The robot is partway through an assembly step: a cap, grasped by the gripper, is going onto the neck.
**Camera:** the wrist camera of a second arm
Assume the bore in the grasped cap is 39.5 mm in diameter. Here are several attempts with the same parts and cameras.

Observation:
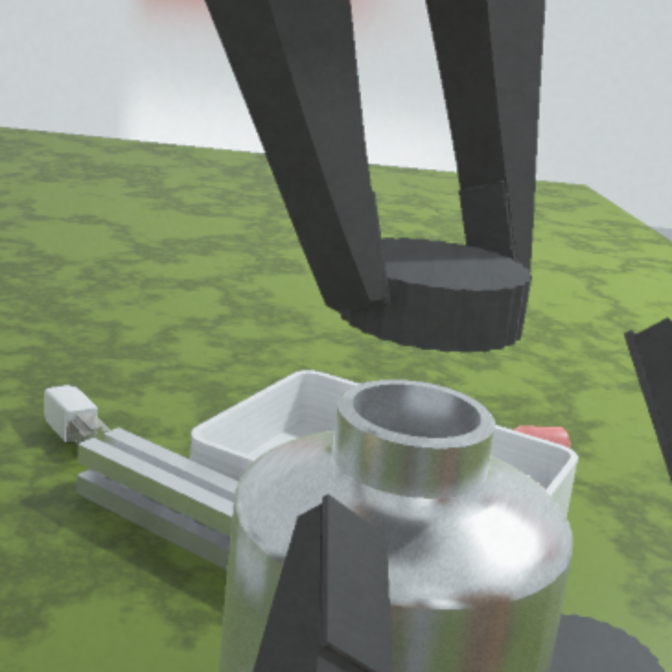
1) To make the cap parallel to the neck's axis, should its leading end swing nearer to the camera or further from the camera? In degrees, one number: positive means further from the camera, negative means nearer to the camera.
0
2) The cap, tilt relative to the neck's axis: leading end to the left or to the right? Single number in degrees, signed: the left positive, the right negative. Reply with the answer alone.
0
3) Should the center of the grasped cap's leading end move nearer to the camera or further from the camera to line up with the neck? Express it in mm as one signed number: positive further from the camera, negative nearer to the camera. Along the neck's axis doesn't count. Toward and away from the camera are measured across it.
0.0
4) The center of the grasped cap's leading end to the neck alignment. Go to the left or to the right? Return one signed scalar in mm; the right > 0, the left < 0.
0.0
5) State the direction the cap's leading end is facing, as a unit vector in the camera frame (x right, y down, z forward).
[-0.11, 0.96, 0.26]

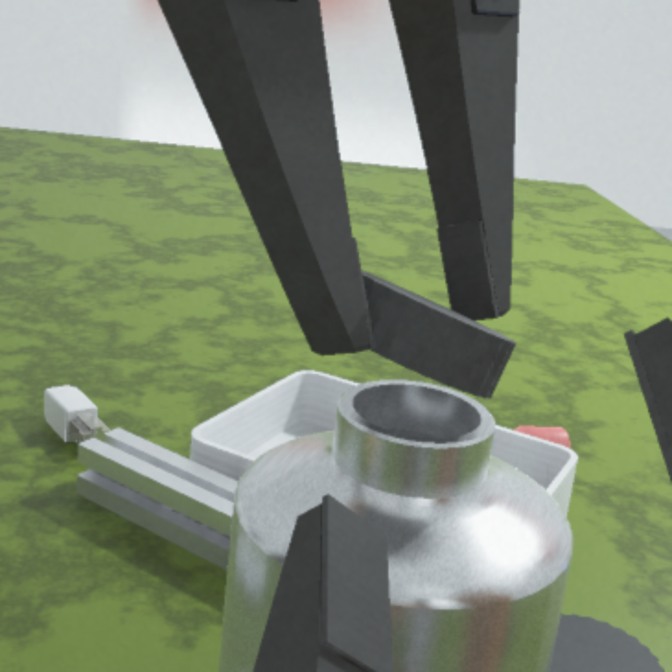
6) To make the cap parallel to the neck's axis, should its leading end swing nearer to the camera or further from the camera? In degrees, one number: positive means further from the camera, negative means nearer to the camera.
15
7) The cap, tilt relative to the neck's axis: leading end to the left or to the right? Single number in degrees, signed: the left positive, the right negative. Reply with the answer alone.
17
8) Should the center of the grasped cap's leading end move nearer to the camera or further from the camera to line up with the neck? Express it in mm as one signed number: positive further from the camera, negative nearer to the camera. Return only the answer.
2.0
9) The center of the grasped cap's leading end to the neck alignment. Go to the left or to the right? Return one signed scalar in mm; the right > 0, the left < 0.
4.0
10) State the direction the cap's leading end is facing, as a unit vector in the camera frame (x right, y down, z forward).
[-0.41, 0.91, 0.04]

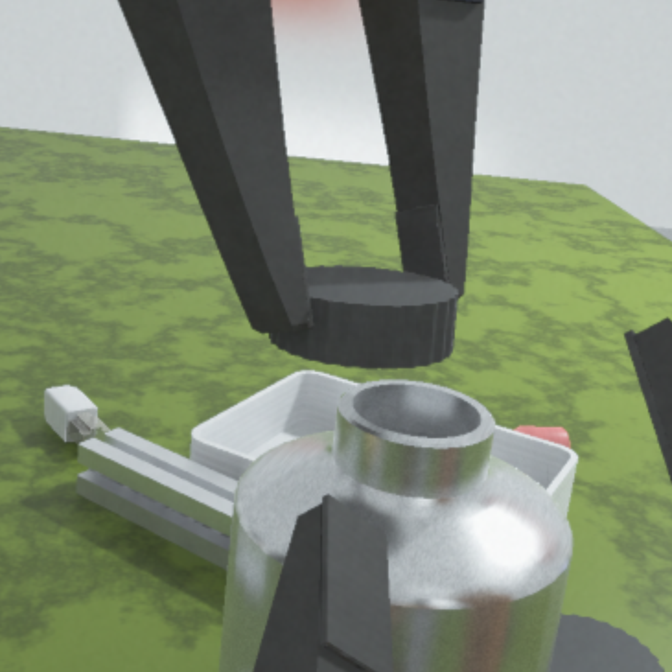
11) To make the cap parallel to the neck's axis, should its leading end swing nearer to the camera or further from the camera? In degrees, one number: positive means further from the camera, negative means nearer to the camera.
4
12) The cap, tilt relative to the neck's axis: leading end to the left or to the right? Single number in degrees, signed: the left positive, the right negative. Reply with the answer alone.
-3
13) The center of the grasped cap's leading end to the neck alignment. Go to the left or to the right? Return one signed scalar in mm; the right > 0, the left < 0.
15.2
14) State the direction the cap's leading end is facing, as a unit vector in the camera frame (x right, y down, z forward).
[-0.07, 0.98, 0.19]

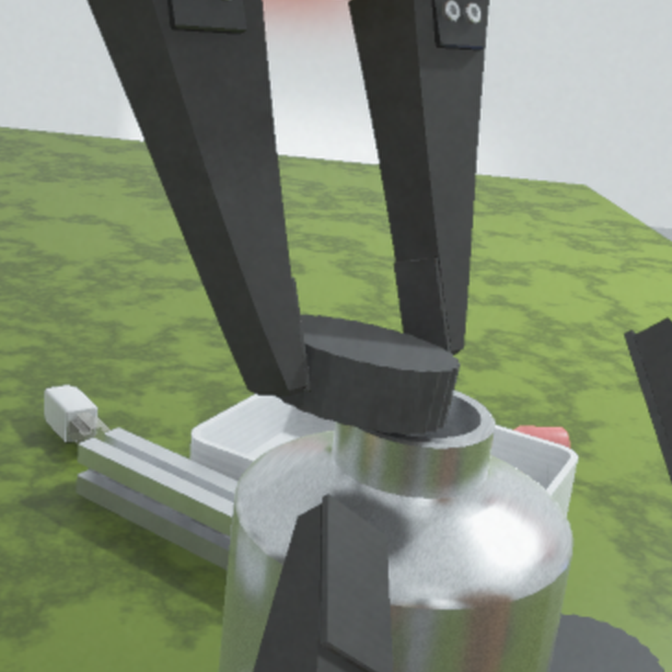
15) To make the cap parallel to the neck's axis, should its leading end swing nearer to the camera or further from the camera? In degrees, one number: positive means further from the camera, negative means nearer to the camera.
8
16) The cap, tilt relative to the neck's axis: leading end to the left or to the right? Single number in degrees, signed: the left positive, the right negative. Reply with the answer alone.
6
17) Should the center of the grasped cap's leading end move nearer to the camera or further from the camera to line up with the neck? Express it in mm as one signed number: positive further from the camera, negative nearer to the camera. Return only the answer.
9.5
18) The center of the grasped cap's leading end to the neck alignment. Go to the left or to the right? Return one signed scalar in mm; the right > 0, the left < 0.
14.8
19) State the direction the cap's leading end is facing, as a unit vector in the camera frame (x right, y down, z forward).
[-0.22, 0.97, 0.14]

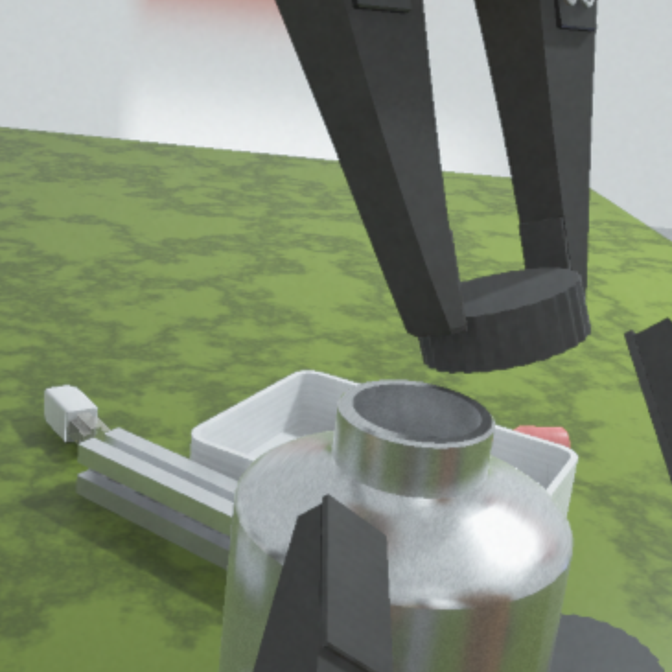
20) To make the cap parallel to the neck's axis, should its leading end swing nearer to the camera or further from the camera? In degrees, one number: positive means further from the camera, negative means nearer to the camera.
2
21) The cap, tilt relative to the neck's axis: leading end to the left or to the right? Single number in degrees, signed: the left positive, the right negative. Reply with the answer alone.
-20
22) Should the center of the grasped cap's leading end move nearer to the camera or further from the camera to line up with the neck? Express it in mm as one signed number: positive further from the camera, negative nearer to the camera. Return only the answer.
-23.8
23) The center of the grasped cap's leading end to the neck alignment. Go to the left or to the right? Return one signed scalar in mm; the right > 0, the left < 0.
-19.2
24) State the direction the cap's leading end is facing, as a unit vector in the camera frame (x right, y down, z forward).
[0.23, 0.96, 0.17]

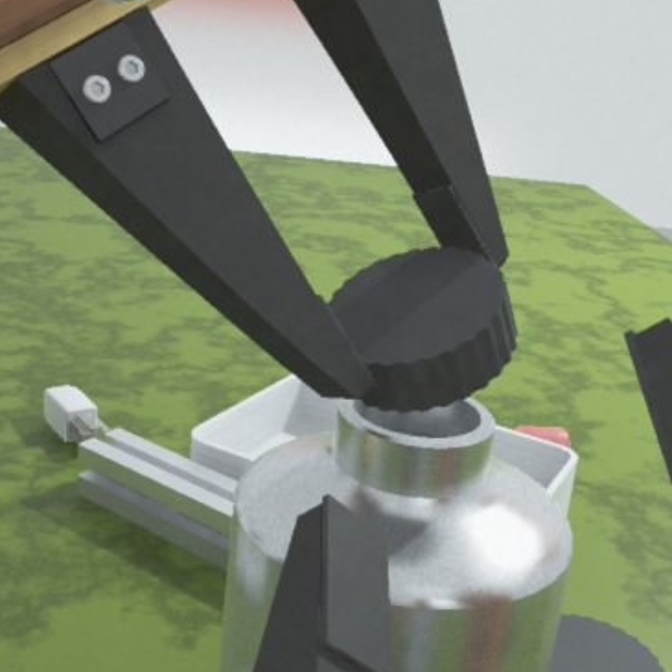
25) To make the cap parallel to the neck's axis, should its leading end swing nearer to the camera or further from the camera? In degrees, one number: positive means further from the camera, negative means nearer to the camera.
-21
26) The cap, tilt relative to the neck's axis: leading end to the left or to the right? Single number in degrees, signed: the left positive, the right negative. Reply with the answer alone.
-19
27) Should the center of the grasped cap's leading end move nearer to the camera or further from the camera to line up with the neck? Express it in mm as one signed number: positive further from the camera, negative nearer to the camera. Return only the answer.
0.1
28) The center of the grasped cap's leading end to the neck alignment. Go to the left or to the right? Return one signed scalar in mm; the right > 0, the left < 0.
-0.2
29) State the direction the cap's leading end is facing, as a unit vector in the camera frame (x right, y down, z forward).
[0.28, 0.80, 0.53]

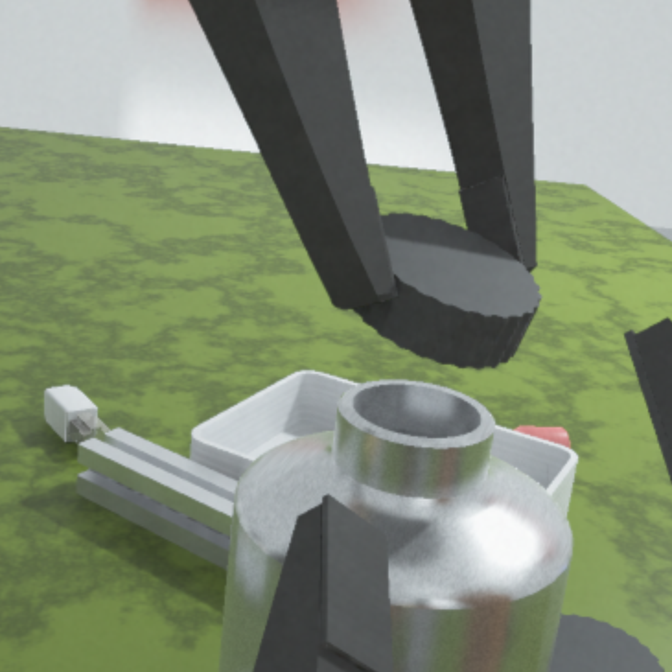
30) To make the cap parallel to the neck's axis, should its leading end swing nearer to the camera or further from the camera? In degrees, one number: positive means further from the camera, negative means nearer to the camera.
-11
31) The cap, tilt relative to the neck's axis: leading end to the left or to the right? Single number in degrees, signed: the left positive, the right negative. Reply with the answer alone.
14
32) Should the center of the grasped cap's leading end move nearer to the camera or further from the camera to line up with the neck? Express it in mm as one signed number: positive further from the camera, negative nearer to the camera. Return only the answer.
0.1
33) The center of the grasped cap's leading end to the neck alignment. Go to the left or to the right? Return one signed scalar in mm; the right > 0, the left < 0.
0.1
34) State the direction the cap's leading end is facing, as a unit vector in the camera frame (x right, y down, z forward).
[-0.32, 0.83, 0.45]

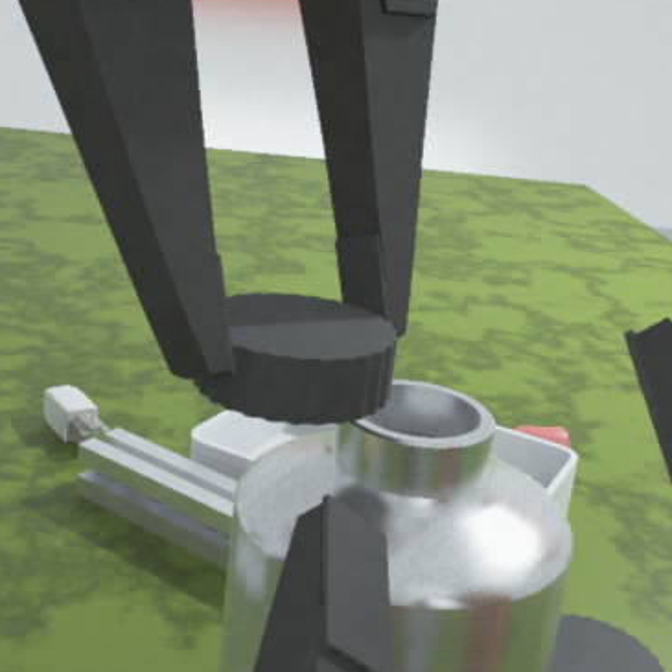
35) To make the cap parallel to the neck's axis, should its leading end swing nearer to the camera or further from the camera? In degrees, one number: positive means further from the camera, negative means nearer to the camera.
0
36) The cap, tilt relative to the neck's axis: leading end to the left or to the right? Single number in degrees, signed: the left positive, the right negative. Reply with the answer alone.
0
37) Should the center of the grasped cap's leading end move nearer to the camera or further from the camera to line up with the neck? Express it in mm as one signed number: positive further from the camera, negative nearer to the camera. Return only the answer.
19.2
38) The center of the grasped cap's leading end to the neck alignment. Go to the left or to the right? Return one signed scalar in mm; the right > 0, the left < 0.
29.1
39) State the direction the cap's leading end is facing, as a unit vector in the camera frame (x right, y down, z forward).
[-0.11, 0.96, 0.26]
